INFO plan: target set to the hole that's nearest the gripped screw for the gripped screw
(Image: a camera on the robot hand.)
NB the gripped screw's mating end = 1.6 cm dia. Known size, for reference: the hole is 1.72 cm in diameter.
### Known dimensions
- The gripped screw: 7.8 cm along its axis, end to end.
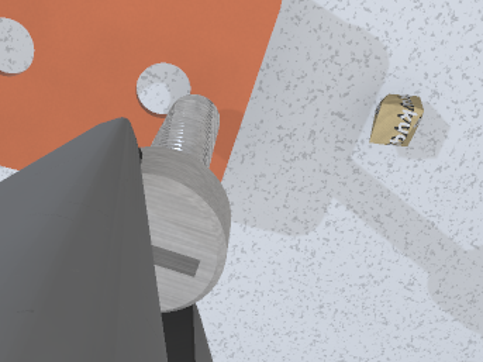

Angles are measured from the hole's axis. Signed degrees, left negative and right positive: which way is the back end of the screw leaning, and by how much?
-8°

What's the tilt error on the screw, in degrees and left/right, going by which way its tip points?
8° right

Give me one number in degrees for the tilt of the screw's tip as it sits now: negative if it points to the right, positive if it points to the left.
-8°

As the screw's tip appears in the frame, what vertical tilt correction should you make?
Tip tilted down

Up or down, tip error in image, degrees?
Up 2°

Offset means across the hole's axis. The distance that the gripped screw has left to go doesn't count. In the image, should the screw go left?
Yes

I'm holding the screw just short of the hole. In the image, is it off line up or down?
down

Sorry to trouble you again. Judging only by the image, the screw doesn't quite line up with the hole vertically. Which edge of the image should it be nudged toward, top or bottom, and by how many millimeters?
Top, 6 mm
